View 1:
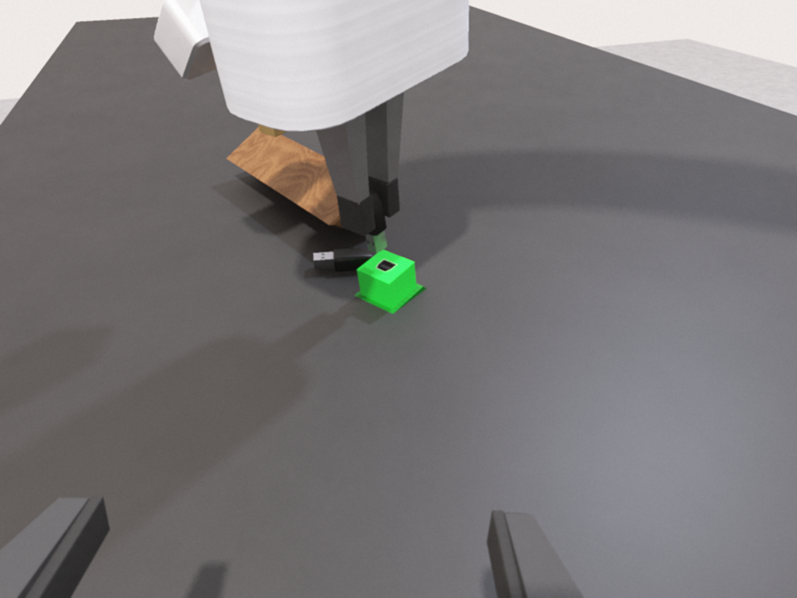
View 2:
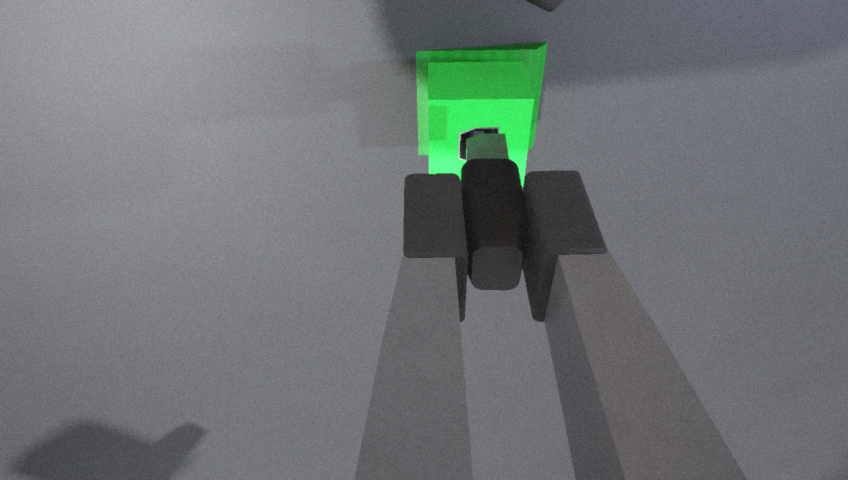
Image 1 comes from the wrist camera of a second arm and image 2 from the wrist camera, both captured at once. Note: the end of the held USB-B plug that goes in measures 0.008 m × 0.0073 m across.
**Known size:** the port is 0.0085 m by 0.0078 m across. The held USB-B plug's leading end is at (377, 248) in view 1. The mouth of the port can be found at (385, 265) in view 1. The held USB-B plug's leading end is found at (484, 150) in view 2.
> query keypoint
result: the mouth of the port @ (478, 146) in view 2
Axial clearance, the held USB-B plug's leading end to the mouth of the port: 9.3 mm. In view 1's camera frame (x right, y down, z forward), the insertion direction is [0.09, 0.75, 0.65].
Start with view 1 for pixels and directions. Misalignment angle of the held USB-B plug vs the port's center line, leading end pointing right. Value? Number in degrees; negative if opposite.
2
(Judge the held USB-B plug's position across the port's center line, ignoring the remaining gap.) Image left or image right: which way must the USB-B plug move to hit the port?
Image right
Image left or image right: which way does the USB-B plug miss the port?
Image left
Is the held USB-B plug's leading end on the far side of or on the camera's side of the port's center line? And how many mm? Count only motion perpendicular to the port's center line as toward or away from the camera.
Far side, 3.7 mm
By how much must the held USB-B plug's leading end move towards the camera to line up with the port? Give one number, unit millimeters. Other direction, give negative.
3.7
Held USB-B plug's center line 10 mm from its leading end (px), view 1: (374, 232)
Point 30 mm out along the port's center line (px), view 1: (379, 217)
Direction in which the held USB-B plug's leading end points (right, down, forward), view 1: [0.13, 0.75, 0.65]
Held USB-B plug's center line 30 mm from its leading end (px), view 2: (494, 252)
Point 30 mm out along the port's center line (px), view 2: (490, 240)
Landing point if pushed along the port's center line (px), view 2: (481, 125)
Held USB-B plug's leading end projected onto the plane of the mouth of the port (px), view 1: (378, 262)
